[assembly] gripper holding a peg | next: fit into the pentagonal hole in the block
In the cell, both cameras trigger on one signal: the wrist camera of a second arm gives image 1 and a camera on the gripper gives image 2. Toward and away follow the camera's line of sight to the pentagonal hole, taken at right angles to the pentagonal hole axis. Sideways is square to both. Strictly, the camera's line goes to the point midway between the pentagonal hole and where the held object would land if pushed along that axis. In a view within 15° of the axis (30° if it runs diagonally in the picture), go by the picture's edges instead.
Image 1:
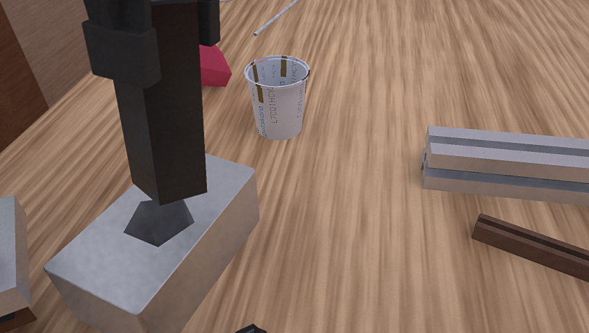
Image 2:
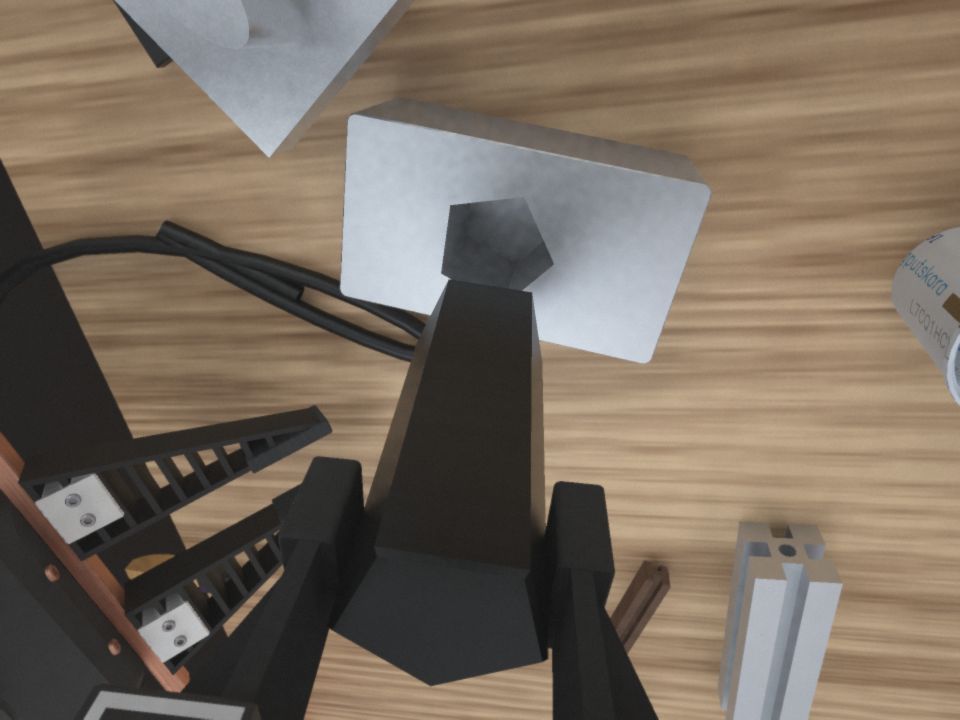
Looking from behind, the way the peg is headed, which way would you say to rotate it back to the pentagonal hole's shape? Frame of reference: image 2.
Counterclockwise.
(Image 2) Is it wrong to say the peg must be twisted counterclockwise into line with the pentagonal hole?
No
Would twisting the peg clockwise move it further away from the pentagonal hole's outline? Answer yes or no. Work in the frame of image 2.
Yes
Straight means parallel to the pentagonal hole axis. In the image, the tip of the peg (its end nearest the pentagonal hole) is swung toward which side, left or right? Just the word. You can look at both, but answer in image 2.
left
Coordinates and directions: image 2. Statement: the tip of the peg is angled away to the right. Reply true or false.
false
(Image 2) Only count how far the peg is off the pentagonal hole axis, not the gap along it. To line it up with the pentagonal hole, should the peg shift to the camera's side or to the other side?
the camera's side
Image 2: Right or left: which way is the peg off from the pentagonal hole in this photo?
It's off to the right.
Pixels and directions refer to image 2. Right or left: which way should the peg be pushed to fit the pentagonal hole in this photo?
It should be pushed to the left.
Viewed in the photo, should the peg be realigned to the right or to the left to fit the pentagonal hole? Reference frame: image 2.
Left
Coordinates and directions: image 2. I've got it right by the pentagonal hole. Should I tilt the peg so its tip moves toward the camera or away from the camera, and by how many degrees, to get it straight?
Tip away from the camera, 2°
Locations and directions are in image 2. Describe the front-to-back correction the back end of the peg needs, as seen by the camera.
Leaning toward the camera
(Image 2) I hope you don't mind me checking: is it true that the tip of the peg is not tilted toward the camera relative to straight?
No
